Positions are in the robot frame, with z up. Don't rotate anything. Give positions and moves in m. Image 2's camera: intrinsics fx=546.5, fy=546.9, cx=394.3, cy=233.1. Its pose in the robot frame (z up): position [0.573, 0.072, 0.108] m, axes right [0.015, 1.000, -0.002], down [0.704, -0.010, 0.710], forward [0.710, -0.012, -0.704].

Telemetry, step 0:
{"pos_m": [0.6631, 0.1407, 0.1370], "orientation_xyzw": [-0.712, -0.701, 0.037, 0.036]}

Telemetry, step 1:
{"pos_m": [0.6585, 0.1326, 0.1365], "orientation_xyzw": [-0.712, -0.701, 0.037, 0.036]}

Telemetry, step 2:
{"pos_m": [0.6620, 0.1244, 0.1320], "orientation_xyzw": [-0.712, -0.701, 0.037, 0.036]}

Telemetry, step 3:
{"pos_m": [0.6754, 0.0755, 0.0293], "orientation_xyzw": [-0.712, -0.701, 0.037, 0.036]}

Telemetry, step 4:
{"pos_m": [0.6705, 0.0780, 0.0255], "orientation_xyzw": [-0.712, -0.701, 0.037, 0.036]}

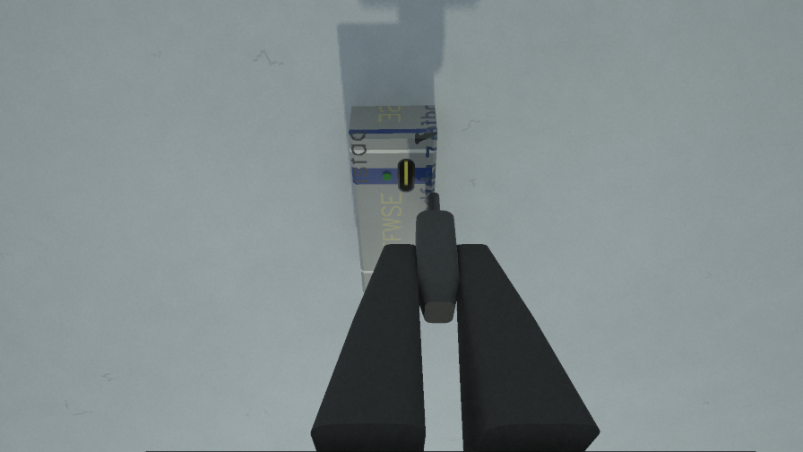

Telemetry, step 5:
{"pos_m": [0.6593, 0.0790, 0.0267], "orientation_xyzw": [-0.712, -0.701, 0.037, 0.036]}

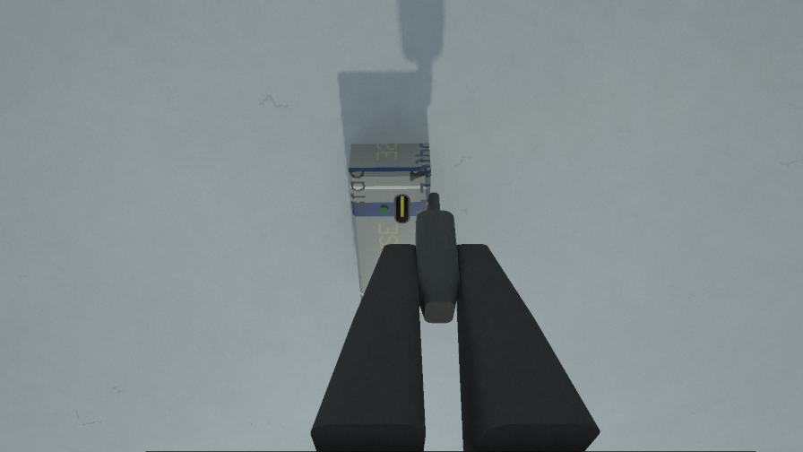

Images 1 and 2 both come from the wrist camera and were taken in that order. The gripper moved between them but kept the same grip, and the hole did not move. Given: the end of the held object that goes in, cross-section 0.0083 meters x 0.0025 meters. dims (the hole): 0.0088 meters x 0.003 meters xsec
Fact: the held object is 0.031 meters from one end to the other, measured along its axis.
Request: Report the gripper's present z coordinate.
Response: 0.0267 m
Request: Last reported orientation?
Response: [-0.712, -0.701, 0.037, 0.036]
